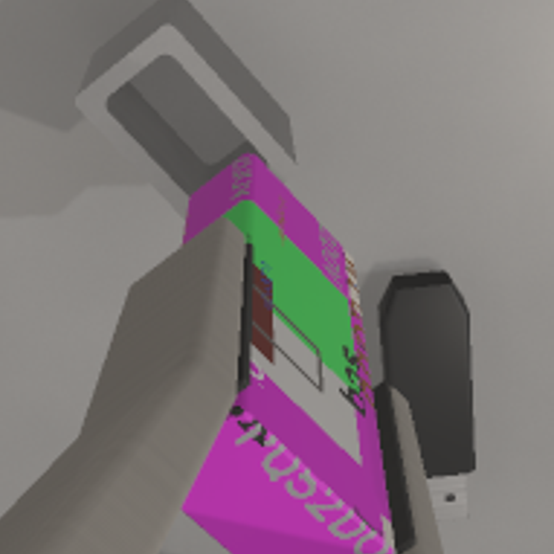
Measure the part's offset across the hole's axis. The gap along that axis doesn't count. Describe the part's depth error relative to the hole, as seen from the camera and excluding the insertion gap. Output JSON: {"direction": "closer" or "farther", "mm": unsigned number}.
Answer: {"direction": "farther", "mm": 10}
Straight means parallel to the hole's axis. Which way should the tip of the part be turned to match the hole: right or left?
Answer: Left
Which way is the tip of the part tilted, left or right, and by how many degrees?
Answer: Right, 2 degrees
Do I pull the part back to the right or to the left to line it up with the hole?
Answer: left
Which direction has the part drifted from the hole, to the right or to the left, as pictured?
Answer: It has drifted to the right.
